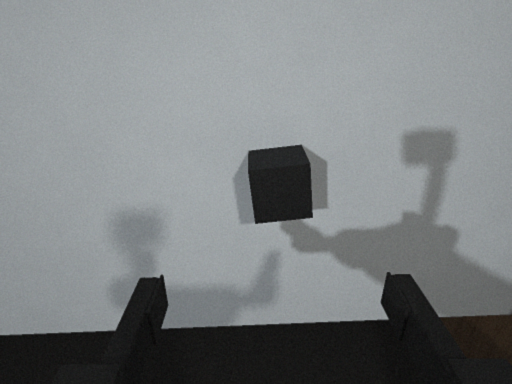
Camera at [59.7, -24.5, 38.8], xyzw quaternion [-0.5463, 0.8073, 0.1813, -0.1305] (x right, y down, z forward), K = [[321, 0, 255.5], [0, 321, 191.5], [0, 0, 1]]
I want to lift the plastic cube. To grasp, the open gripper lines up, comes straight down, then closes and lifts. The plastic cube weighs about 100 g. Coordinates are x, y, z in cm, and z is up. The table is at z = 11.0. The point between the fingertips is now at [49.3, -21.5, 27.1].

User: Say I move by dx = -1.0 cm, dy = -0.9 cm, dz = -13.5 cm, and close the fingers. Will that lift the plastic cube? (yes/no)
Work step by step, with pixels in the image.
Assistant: Open fingertips: [219, 183] and [338, 182]
Their height above the table: 2.6 cm
Way in: clear.
The fingers overlap it by 2.2 cm from their tips.
Width at the pads: 5.0 cm
Once gripped, the pads press on it about 5° from head-on.
Weight: about 100 g
Center of mass: [279, 182], 0.1 cm horizontally from the middle of where it's gripped
The pads can hold that.
Answer: yes
